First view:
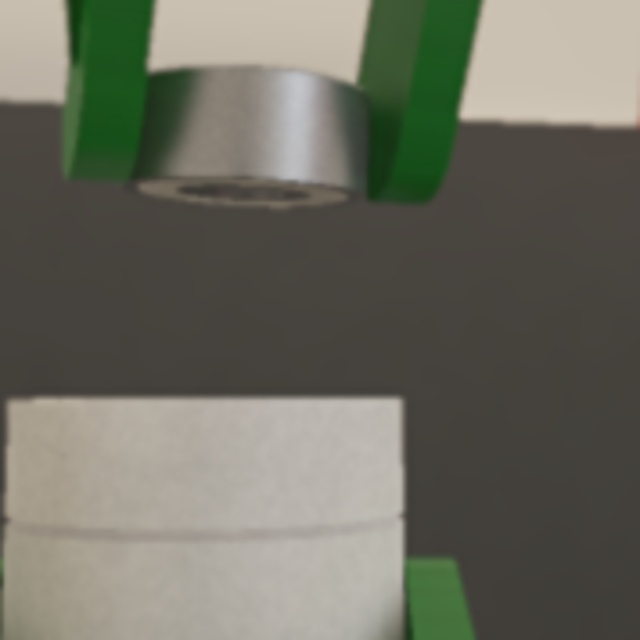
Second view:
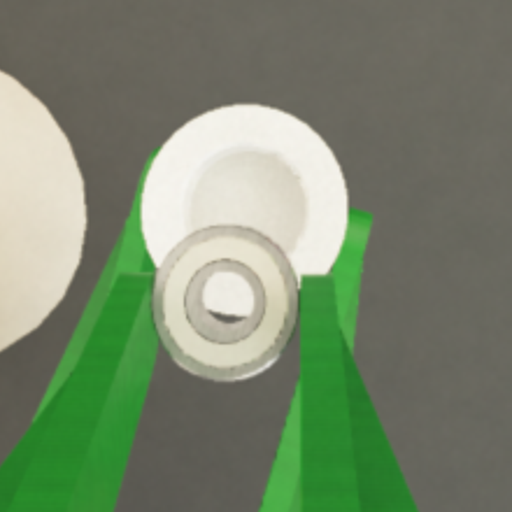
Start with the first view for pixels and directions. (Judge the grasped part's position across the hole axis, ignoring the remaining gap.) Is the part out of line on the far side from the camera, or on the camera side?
On the camera side, 12.1 mm.

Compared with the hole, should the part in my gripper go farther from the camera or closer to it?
It should go farther from the camera.

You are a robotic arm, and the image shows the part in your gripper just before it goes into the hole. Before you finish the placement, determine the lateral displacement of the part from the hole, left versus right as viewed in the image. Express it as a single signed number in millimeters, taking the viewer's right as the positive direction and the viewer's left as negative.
+2.6 mm

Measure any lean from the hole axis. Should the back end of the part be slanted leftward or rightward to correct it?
It should be slanted leftward.

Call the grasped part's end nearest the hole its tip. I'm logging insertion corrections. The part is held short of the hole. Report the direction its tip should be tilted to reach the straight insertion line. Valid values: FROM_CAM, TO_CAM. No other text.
TO_CAM
